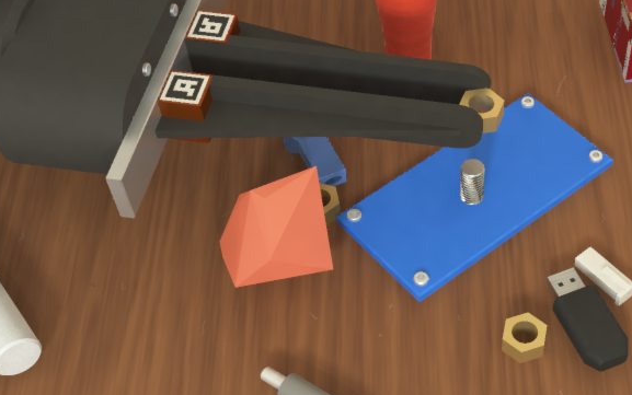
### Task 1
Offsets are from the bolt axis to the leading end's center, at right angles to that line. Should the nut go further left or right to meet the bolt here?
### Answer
left

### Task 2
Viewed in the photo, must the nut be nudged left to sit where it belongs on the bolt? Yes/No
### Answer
Yes

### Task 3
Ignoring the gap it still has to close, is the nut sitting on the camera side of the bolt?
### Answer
No

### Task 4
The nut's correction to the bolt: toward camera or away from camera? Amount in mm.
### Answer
Toward camera, 6.9 mm.

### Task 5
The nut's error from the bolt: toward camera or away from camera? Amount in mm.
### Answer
Away from camera, 6.9 mm.
